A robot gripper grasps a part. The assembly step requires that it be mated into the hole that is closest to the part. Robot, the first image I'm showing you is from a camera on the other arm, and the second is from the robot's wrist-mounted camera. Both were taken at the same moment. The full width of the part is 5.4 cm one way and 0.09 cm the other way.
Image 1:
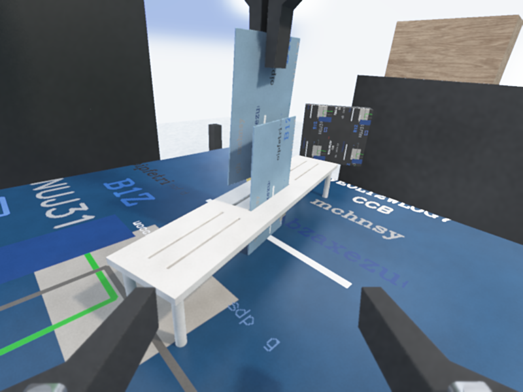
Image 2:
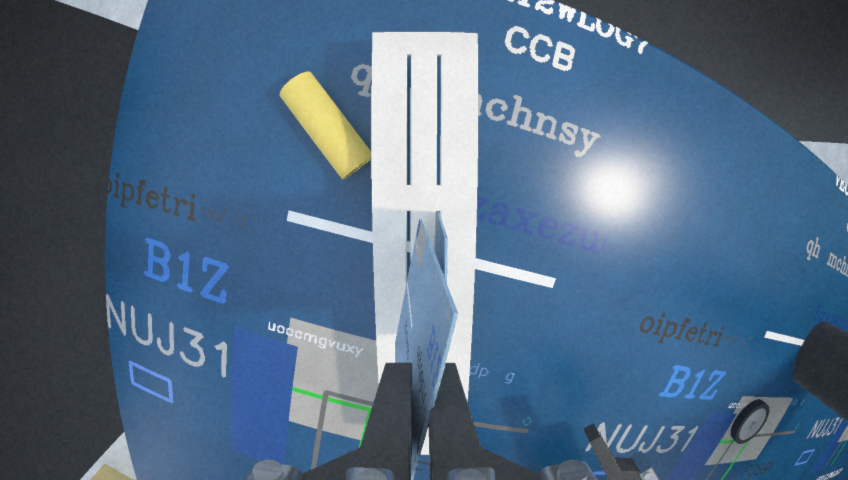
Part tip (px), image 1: [256, 175]
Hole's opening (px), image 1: [256, 191]
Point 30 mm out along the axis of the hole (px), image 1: [258, 150]
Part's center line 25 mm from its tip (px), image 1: [260, 140]
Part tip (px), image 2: [407, 284]
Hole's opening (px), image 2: [408, 274]
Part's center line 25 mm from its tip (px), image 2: [410, 310]
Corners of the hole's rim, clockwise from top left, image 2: [406, 212], [410, 212], [411, 331], [407, 331]
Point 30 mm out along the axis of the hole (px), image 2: [406, 300]
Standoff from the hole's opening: 12.3 mm
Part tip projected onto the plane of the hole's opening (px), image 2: [408, 275]
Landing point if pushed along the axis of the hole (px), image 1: [256, 191]

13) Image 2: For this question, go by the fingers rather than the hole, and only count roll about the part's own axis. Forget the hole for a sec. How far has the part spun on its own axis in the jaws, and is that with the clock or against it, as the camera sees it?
11 degrees with the clock

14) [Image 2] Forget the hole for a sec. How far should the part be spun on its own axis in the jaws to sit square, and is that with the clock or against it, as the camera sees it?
11 degrees against the clock

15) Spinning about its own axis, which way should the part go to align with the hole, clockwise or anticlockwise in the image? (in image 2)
It should go anticlockwise.

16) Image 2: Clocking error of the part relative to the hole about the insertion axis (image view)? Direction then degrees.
CW 11 deg

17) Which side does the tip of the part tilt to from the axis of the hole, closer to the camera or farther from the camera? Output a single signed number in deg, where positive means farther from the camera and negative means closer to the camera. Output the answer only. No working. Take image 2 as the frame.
-1

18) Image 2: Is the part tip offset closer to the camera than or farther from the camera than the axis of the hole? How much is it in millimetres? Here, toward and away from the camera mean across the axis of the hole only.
0.2 mm farther

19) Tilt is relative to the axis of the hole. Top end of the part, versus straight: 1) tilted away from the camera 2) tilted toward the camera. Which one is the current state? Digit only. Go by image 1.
2
